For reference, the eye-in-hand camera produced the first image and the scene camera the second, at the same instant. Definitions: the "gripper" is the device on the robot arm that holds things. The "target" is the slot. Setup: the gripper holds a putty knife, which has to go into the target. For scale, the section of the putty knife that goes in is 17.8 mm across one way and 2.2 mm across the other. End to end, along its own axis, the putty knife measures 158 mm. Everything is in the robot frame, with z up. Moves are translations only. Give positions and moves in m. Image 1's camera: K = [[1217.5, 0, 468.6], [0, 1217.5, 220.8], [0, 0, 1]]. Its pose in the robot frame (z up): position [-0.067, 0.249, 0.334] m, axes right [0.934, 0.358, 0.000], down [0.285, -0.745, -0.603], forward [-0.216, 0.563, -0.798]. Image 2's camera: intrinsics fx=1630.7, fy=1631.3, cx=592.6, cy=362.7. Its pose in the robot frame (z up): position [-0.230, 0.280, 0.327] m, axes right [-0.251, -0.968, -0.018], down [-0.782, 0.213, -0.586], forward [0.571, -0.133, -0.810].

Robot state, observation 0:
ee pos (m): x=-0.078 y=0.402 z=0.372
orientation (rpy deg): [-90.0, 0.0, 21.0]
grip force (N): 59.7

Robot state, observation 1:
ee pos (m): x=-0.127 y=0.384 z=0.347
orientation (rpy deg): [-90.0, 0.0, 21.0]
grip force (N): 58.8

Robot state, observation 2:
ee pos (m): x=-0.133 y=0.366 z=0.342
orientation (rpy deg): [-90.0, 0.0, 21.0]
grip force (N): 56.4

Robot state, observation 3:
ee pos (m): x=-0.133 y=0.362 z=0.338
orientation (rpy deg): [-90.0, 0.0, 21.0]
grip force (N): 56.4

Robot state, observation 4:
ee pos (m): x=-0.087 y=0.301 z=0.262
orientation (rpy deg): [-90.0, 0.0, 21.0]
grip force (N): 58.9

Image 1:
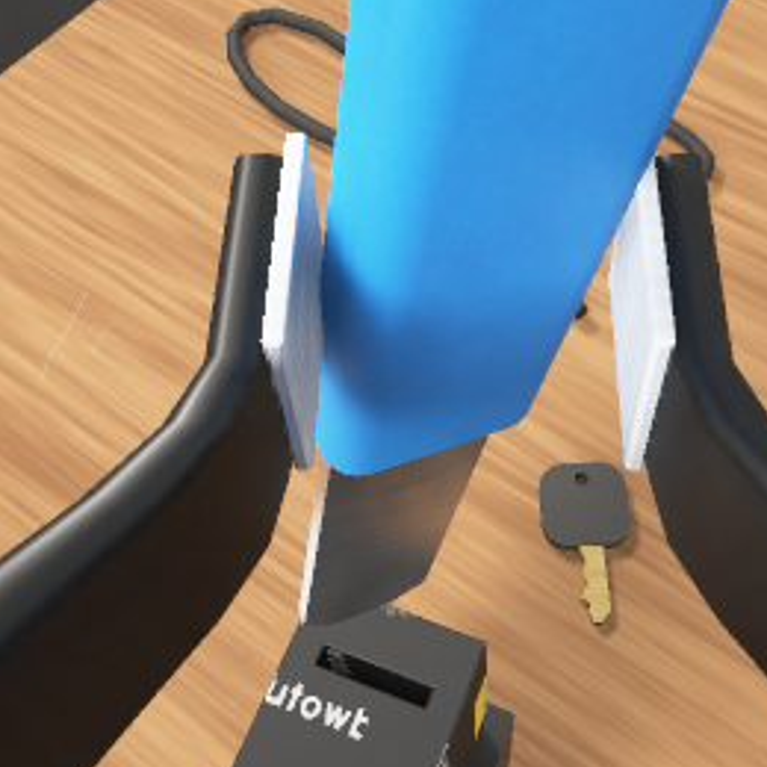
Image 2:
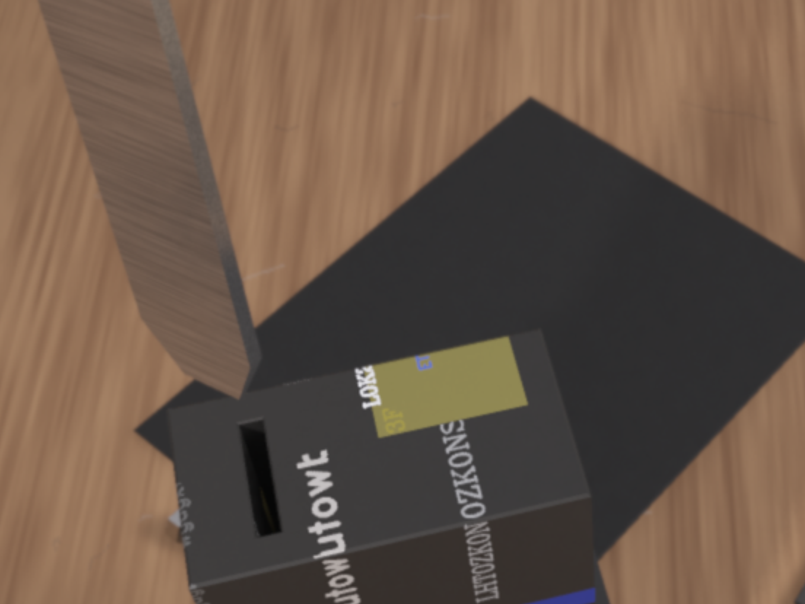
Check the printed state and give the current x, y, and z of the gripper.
x=-0.087 y=0.301 z=0.262
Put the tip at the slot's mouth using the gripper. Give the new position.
x=-0.086 y=0.300 z=0.237
